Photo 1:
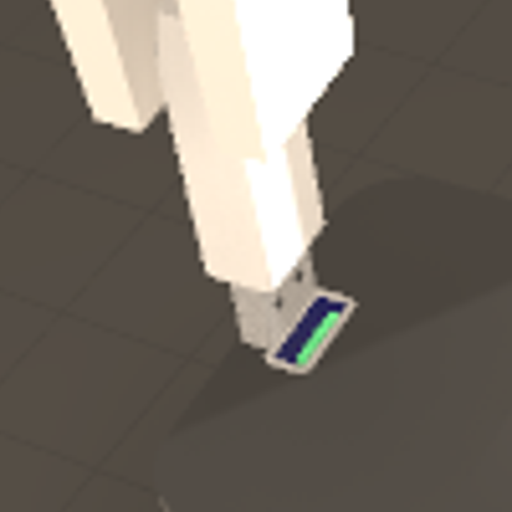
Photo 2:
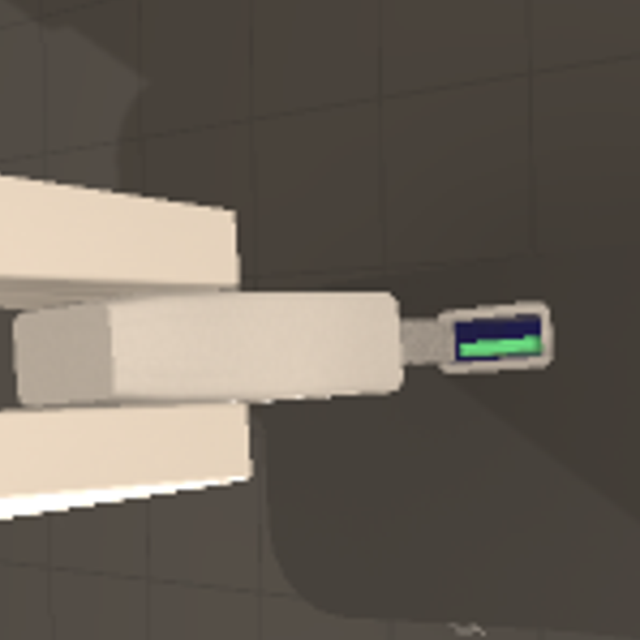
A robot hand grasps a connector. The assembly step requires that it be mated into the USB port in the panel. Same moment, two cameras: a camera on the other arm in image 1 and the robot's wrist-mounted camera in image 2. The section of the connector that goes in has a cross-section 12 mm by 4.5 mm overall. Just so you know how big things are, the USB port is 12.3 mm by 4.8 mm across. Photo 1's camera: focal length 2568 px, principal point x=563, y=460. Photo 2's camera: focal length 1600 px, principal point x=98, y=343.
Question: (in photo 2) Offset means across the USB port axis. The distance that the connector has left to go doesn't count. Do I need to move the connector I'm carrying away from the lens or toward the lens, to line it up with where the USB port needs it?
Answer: I need to move it toward the lens.
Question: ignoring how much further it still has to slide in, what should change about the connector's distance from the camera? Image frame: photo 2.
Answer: make it closer
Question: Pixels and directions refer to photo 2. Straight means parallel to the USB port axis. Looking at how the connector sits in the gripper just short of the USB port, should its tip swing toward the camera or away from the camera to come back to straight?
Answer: Its tip should swing 2° toward the camera.
